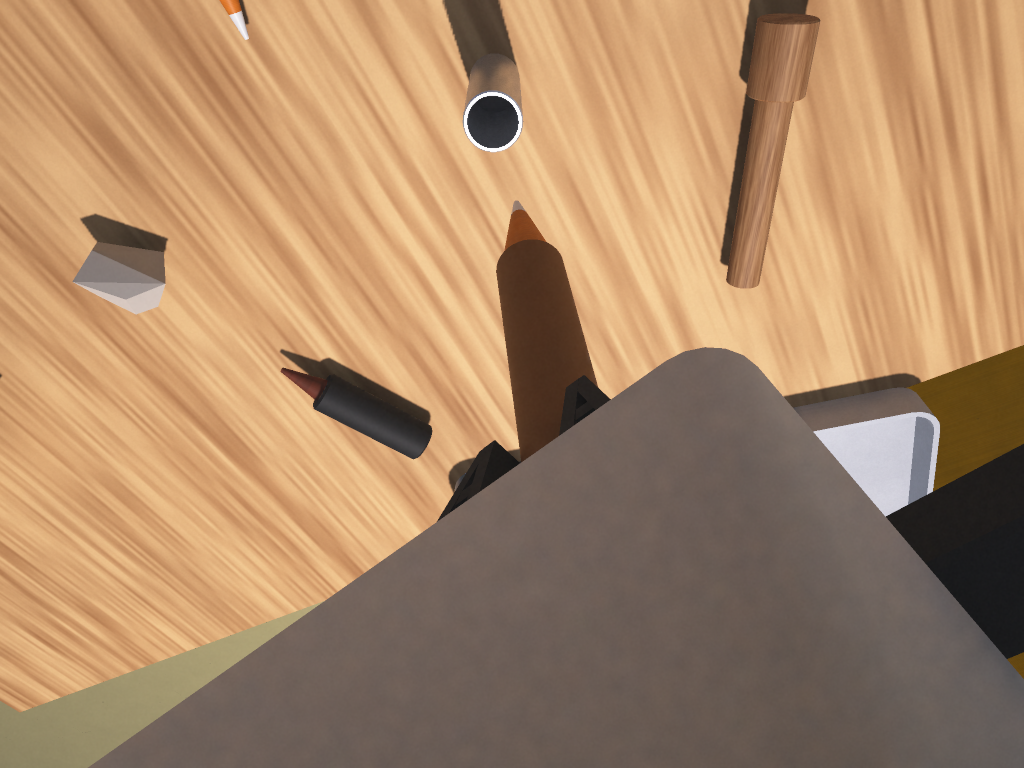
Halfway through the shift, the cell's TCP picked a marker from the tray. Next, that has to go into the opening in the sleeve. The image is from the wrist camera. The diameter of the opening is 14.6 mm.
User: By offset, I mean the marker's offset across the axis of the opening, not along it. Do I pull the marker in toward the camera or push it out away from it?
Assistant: Pull it in toward the camera, 7 mm.
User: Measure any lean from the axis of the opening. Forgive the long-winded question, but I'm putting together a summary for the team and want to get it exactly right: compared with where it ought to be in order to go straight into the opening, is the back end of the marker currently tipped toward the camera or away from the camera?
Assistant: Away
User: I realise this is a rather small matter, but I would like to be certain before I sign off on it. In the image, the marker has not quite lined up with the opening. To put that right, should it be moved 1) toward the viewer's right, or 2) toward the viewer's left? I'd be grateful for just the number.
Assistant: 2
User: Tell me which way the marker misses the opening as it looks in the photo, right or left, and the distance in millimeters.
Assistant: Right, 6 millimeters
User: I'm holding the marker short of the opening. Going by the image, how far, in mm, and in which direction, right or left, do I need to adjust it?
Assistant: 6 mm, left
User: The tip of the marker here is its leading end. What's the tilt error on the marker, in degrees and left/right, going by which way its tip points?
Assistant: 4° left
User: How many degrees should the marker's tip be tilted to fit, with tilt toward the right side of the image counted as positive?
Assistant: 4°
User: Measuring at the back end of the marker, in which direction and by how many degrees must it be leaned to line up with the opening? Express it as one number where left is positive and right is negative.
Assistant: +4°
